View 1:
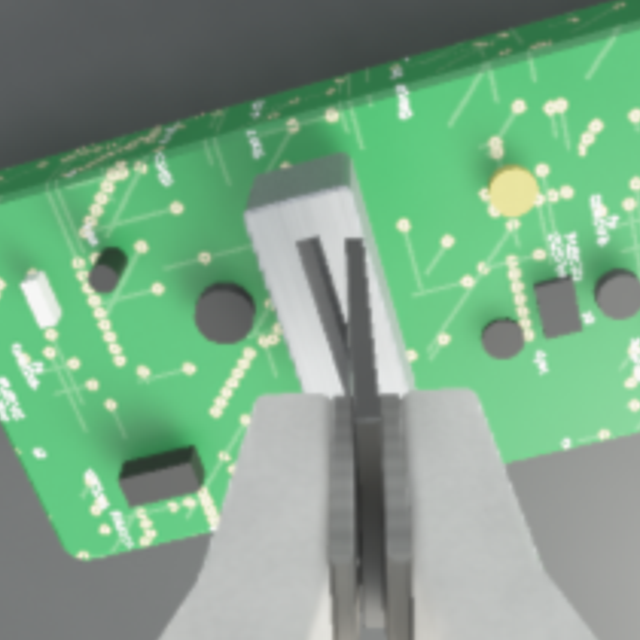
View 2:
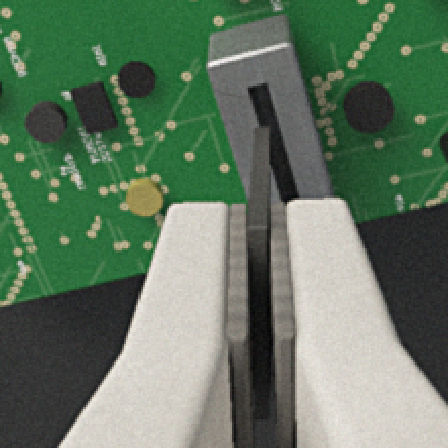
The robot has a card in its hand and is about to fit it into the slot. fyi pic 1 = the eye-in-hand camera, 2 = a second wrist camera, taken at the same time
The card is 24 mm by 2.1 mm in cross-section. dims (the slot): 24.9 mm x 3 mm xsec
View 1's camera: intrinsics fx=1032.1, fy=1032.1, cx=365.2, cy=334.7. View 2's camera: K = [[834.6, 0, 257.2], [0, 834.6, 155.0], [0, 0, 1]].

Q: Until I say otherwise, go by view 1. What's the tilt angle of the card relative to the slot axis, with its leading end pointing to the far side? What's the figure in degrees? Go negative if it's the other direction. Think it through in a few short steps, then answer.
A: Leading end at [357, 333]
30 mm back along its center line: [370, 516]
If it were straight, that would be at [359, 487]
The difference has a component of 29.3 px to the far side
At about 9.53 px/mm, that's 29.3 / 9.53 = 3.1 mm
Its back end leans asin(3.1 / 30) = 6° that way, so its leading end points to the near side
Answer: -6
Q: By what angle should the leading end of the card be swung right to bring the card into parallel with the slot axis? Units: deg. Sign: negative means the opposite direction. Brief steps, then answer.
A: Leading end at [357, 333]
30 mm back along its center line: [370, 516]
If it were straight, that would be at [359, 487]
The difference has a component of 11.9 px right
At about 11.56 px/mm, that's 11.9 / 11.56 = 1.0 mm
Its back end leans asin(1.0 / 30) = 2° that way, so its leading end points left
Answer: 2
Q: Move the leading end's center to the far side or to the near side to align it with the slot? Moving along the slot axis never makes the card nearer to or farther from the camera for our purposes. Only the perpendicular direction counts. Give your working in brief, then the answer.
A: View 1: leading end at [357, 333], slot at [336, 331]
View 2: leading end at [263, 206], slot at [278, 159]
Let g be the gap along the axis, d the offset away from view 1's camera, and s the offset to the right in view 1
s ≈ 2.4 mm
In view 1 it looks 0.1 mm out along the axis: 0.44 g + 0.9 d - 0.02 s = 0.1
In view 2 it looks 6.5 mm out along the axis: 0.45 g - 0.89 d - 0.09 s = 6.5
Solving: g = 7.8 mm, d = -3.6 mm
Answer: far side
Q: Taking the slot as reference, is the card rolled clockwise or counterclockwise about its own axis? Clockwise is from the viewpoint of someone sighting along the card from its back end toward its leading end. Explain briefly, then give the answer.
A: Across its leading end, its midline runs from [347, 333] to [366, 332]
Matched to the slot, that would run from [347, 335] to [366, 330]
So it's rolled about 14° clockwise
Answer: clockwise
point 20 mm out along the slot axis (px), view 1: [334, 418]
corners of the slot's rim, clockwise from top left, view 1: [294, 241], [319, 235], [375, 415], [352, 420]
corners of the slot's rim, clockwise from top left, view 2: [247, 87], [267, 82], [308, 226], [289, 230]
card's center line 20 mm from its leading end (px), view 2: [261, 274]
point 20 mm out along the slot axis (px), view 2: [284, 230]
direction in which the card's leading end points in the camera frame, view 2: [0.02, -0.35, 0.94]
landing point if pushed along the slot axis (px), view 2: [262, 181]
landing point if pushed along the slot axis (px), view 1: [356, 304]
